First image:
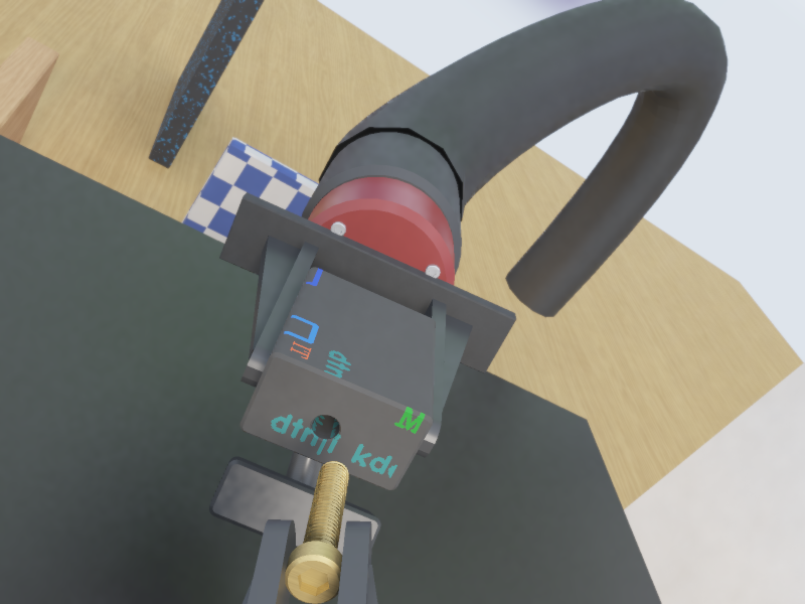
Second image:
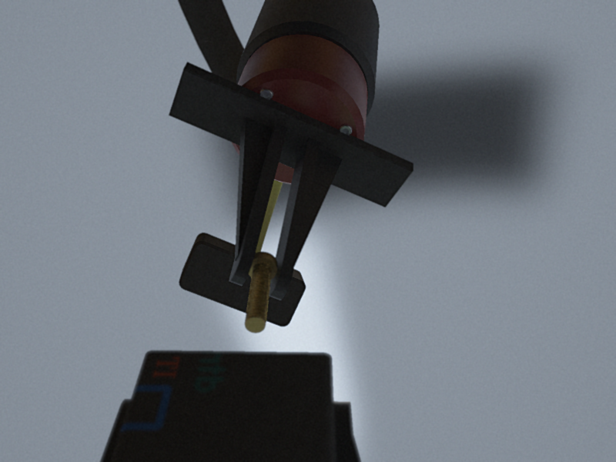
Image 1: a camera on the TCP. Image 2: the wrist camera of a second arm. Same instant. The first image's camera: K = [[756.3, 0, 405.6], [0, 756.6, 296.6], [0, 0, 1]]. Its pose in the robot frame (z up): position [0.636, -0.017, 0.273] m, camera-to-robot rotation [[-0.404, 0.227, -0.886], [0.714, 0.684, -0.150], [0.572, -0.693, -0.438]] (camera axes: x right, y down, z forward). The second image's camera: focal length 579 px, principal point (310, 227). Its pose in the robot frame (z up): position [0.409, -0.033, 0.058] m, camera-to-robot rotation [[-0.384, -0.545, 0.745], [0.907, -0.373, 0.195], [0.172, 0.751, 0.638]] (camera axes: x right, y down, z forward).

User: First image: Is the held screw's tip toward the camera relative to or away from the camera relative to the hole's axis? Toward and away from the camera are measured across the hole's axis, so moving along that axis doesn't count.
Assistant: Toward
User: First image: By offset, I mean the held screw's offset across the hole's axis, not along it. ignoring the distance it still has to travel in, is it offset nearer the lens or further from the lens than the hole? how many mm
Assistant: nearer the lens, 8 mm
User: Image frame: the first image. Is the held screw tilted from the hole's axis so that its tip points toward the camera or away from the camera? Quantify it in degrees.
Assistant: Away, 5°
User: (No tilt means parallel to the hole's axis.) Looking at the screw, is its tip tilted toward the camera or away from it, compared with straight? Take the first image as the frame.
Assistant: away
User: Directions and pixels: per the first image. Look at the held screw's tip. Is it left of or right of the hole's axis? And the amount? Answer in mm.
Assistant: Right, 4 mm
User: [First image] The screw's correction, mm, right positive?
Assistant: -4 mm
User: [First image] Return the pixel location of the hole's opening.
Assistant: (325, 428)
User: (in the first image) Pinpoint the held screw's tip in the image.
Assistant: (334, 473)
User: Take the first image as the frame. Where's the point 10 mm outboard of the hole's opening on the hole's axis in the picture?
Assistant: (318, 453)
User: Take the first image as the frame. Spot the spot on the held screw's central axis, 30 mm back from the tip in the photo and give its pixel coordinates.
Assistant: (314, 575)
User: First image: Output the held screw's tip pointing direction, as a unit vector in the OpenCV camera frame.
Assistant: [0.01, -0.32, 0.95]
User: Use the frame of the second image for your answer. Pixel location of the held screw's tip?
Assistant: (255, 325)
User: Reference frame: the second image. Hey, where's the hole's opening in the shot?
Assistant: (233, 380)
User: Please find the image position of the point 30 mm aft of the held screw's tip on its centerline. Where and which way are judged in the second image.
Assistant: (262, 265)
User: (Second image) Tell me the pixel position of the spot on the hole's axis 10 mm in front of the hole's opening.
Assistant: (237, 347)
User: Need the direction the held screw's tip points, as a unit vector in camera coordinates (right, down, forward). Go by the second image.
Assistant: [0.00, 0.49, -0.87]
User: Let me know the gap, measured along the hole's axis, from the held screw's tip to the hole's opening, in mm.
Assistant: 27 mm
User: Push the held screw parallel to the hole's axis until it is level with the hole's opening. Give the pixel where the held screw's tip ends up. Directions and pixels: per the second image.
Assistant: (245, 406)
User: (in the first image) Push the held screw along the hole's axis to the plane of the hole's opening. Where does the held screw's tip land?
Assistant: (349, 402)
